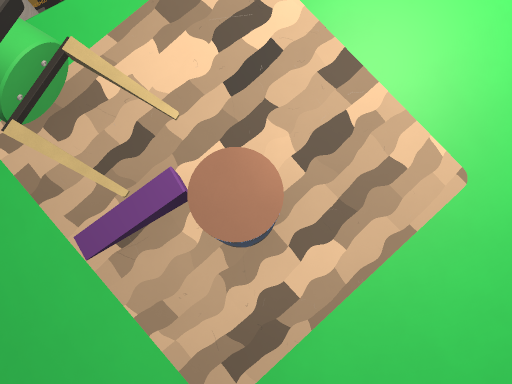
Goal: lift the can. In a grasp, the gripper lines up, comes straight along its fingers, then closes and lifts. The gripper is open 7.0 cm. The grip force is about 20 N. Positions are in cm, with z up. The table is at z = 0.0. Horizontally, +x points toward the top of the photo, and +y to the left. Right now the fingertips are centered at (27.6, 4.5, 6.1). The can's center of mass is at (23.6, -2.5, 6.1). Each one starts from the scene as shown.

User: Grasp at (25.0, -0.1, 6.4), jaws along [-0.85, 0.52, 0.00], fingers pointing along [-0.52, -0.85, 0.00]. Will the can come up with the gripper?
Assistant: No

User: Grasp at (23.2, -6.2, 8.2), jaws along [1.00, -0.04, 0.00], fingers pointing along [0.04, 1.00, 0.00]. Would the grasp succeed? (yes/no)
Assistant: no

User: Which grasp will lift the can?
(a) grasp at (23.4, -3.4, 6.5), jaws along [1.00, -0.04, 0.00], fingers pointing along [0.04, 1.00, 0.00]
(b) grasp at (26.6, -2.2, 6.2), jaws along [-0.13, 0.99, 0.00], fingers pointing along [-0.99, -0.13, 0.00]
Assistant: (a)

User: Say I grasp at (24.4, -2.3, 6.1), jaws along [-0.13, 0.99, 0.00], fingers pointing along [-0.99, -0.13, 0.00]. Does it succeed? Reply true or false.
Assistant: true

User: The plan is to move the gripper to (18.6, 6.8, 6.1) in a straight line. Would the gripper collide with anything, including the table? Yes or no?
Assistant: No
